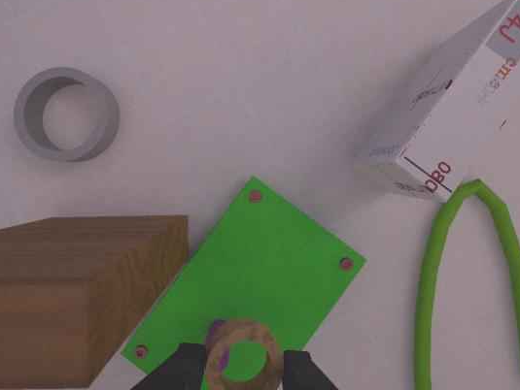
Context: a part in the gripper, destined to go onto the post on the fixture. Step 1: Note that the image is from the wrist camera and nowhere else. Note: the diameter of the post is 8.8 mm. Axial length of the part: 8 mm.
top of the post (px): [214, 358]
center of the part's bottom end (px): [241, 355]
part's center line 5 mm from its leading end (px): [244, 364]
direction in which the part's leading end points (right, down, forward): [-0.16, 0.06, 0.99]
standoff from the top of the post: 7.0 mm
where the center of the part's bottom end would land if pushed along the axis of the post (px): [242, 344]

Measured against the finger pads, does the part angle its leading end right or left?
left

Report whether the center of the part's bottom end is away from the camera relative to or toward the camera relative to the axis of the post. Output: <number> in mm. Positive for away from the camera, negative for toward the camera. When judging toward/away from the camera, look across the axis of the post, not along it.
-5.7

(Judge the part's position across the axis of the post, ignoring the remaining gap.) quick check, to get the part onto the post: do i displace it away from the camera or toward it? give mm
away from the camera, 5.7 mm
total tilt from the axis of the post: 10°
